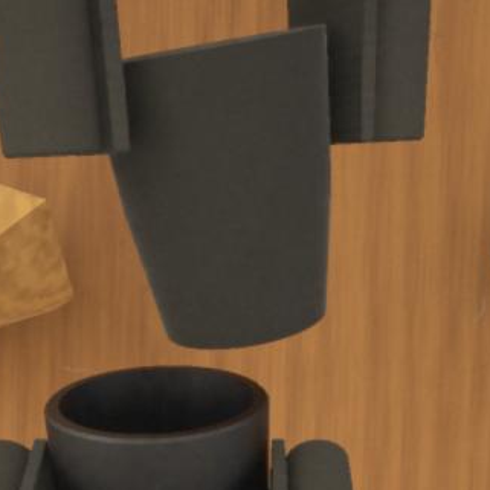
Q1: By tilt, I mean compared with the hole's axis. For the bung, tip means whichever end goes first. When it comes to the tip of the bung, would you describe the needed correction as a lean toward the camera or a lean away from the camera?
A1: Toward
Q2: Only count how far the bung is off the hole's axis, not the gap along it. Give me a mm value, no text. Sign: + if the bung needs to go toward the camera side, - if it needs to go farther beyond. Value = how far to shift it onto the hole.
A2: 4
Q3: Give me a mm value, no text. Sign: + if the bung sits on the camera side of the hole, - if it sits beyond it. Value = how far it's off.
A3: -4
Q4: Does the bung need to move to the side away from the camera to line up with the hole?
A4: No
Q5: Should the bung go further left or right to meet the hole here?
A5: left
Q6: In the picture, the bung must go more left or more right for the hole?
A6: More left
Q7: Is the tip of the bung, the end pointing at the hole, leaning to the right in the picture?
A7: Yes
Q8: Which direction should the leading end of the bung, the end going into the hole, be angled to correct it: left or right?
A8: left
